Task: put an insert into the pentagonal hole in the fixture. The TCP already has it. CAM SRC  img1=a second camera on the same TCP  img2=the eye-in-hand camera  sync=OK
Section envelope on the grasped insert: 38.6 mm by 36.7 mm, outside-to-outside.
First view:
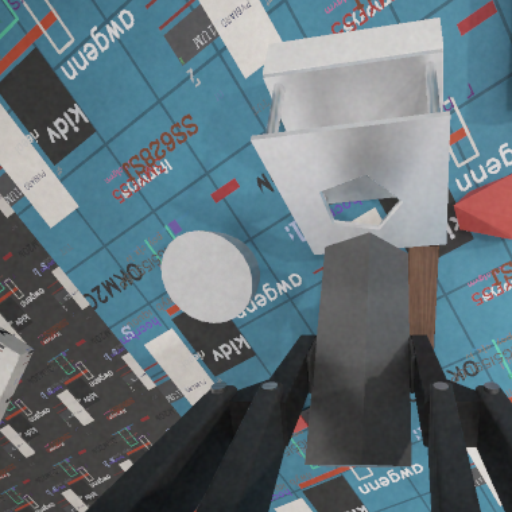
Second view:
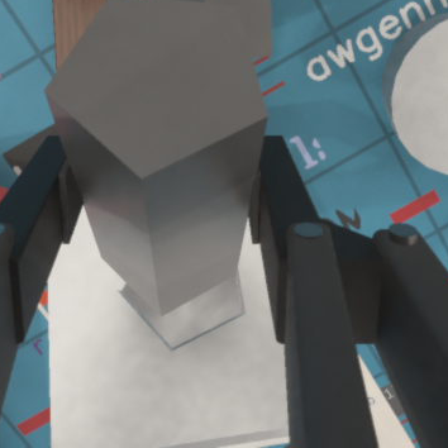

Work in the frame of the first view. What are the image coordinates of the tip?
(366, 257)
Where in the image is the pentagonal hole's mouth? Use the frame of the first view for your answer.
(360, 206)
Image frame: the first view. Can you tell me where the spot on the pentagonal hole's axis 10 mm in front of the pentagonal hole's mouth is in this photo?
(360, 222)
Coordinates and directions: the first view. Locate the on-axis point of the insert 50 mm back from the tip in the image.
(362, 358)
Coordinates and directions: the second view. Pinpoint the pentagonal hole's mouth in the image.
(184, 281)
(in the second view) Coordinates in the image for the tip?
(171, 245)
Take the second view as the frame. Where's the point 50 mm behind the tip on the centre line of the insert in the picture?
(167, 172)
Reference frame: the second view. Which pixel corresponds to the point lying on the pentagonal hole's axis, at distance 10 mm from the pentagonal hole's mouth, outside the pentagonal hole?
(184, 271)
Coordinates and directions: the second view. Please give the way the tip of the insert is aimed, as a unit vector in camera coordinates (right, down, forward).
[-0.01, 0.53, 0.85]
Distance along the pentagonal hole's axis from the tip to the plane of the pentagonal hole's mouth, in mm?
29.1 mm
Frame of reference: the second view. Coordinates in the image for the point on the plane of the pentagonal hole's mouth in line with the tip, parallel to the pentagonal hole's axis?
(175, 274)
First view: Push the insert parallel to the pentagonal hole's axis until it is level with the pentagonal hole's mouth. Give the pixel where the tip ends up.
(366, 209)
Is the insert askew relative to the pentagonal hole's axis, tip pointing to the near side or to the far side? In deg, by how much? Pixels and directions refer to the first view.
near side, 0.2 degrees
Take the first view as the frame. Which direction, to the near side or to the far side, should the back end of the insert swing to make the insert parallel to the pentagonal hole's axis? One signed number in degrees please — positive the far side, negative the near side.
-0.2
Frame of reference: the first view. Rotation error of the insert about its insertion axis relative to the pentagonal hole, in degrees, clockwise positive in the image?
-3.1
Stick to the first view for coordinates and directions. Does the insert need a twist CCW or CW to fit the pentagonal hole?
It needs a 3.1° twist CW.
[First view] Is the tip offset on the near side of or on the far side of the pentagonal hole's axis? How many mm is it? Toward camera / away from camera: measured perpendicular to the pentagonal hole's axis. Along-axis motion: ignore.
far side, 2.0 mm
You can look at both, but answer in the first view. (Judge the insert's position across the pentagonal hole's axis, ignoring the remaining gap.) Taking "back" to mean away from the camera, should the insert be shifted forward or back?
forward
